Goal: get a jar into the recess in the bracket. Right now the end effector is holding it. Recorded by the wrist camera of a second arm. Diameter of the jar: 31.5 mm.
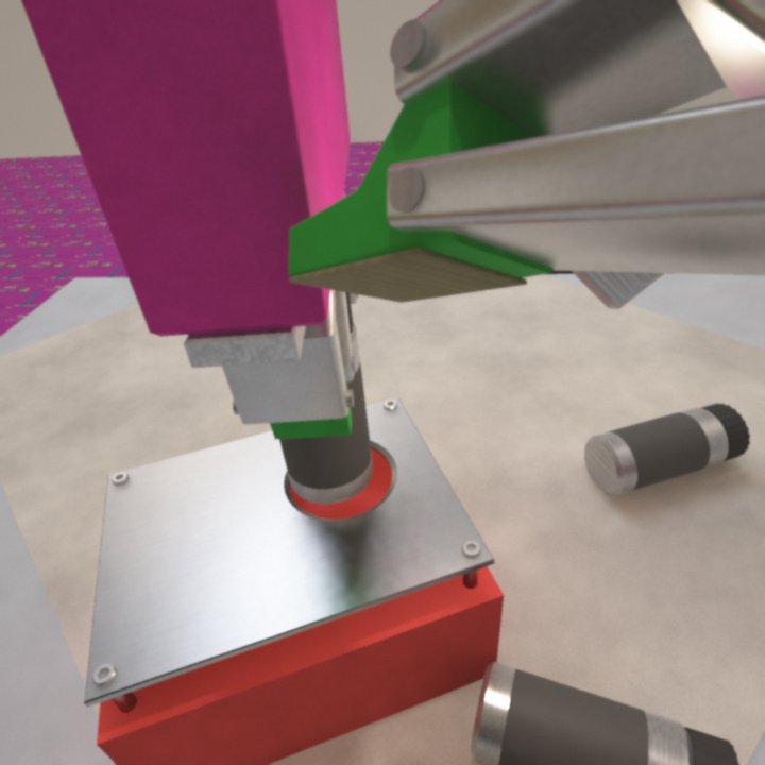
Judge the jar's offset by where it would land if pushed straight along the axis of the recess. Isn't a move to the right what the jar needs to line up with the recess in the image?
Yes
